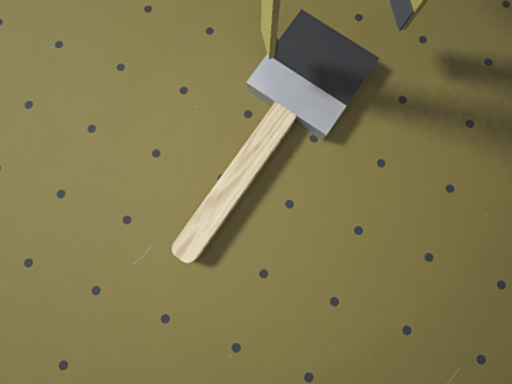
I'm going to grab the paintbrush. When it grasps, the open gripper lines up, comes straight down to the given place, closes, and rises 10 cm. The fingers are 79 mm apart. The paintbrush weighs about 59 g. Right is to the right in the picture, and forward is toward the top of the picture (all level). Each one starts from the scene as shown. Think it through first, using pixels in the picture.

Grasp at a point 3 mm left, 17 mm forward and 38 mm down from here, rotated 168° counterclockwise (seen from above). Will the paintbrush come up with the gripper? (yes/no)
Open fingertips: [264, 43] and [367, 41]
Their height above the table: 3 mm
Way in: clear.
The fingers overlap it by 9 mm from their tips.
They meet a corner or a slope.
That's too steep for friction to hold.
Answer: no

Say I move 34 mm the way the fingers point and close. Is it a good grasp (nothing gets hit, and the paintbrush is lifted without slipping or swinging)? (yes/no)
Open fingertips: [270, 71] and [372, 49]
Their height above the table: 7 mm
Way in: a finger hits the paintbrush at [266, 56].
Answer: no

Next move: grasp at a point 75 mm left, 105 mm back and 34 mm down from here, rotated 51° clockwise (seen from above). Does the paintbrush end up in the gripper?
Open fingertips: [175, 166] and [263, 235]
Their height above the table: 7 mm
Way in: clear.
The fingers overlap it by 5 mm from their tips.
Width at the pads: 18 mm
Once gripped, the pads press on it head-on.
Weight: about 59 g
Center of mass: [285, 111], 81 mm horizontally from the middle of where it's gripped
The pads can hold that.
Answer: Yes.

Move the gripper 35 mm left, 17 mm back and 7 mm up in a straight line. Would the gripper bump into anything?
Path of the gripper's tip: [333, 29] to [278, 48]
Height above the table: 41 mm to 48 mm
Nothing is in the way.
Answer: No

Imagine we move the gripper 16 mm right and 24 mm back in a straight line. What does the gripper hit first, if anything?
Path of the gripper's tip: [333, 29] to [361, 64]
Height above the table: 41 mm to 41 mm
Nothing is in the way.
Answer: Nothing

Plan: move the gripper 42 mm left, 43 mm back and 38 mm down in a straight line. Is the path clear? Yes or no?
Path of the gripper's tip: [333, 29] to [265, 117]
Height above the table: 41 mm to 2 mm
After 53 mm, a finger hits the paintbrush at [332, 73].
Answer: No
